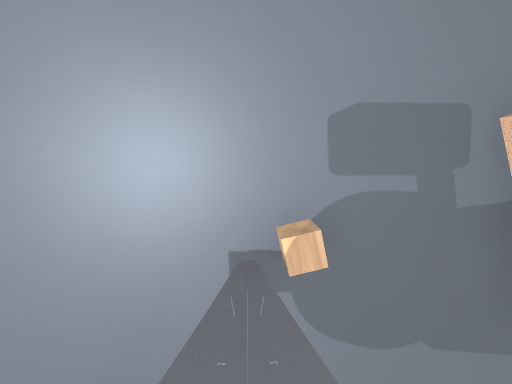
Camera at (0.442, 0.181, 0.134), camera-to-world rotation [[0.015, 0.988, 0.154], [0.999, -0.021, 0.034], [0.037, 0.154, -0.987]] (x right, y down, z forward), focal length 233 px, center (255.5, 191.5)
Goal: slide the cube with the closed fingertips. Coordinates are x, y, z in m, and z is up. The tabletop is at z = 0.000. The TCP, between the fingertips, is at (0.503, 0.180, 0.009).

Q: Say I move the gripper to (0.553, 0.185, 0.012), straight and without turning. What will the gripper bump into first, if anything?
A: Nothing

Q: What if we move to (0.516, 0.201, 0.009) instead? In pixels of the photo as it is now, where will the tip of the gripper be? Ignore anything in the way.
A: (283, 283)
